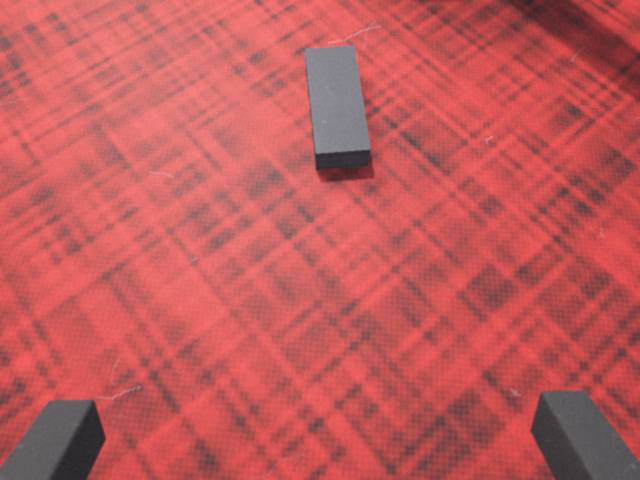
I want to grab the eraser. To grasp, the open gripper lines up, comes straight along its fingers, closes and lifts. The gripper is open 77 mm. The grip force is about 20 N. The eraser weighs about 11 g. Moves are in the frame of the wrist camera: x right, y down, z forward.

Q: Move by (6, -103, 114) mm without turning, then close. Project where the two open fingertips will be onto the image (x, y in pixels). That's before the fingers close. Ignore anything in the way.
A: (242, 72) and (424, 69)

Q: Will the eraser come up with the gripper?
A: Yes

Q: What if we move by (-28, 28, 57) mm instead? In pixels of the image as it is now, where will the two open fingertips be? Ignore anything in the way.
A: (98, 438) and (355, 433)
